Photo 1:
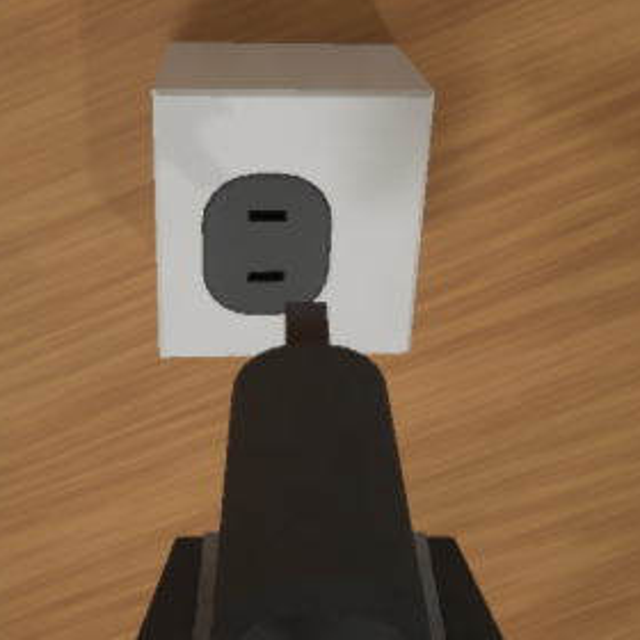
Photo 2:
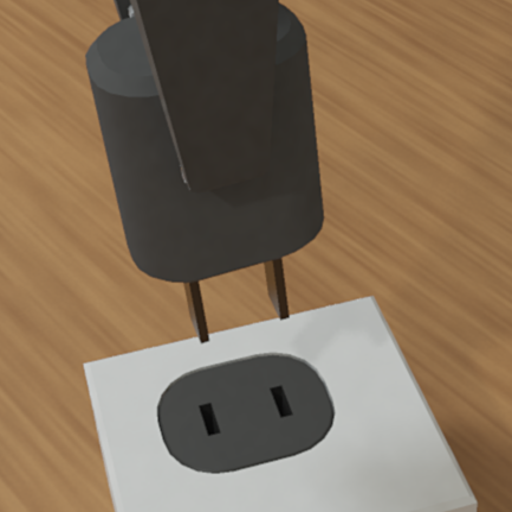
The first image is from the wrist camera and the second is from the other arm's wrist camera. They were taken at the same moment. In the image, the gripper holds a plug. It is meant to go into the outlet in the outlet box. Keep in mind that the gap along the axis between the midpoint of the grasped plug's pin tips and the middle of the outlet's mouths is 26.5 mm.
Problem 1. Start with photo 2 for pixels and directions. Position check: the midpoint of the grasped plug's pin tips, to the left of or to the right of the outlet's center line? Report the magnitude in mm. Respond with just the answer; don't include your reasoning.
Right, 0.3 mm
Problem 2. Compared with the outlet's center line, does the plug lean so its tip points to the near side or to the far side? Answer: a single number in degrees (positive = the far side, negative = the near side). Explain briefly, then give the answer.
If it were straight, the plug would be seen about 45° from end-on
It's seen about 48° from end-on
Its rear end leans 48 - 45 = 3° to the far side, so its tip points to the near side
Answer: -3
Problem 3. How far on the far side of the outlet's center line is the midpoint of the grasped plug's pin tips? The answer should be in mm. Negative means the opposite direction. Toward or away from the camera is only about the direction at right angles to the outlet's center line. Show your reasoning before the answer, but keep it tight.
Photo 2: tip at (240, 319), outlet at (245, 410)
Photo 1: tip at (305, 338), outlet at (266, 246)
Let g be the gap along the axis, d the offset away from photo 2's camera, and s the offset to the right in photo 2
s ≈ 0.3 mm
In photo 2 it looks 13.7 mm out along the axis: 0.65 g + 0.76 d = 13.7
In photo 1 it looks 4.5 mm across the axis (right is positive): -0.95 d + 0.3 s = 4.5
Solving: g = 26.5 mm, d = -4.6 mm
Answer: -4.6
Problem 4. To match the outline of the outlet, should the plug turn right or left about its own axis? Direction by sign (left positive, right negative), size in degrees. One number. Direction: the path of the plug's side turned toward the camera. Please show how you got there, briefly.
Across its tip, its midline runs from (195, 332) to (283, 307)
Matched to the outlet, that would run from (195, 331) to (284, 307)
So it's rolled about 2° right
Answer: 2
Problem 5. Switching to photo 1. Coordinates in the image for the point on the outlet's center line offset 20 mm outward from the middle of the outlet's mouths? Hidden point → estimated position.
(272, 310)
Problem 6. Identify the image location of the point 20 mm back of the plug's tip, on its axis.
(309, 442)
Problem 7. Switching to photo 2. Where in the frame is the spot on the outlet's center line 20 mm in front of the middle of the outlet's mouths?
(238, 327)
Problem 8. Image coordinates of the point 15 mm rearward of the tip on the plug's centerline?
(227, 244)
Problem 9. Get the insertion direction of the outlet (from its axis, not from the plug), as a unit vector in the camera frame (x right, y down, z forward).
[0.03, 0.75, 0.66]
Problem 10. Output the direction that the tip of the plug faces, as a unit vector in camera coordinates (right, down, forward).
[0.09, 0.78, 0.62]
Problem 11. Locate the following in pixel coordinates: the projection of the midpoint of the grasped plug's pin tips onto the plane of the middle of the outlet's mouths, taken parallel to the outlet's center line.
(249, 431)
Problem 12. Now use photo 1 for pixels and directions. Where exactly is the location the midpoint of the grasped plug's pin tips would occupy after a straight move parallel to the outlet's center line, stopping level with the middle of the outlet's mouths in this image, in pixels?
(291, 249)
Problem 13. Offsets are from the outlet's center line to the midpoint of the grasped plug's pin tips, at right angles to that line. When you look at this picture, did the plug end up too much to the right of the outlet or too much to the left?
right
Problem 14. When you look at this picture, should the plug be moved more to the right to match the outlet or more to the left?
left
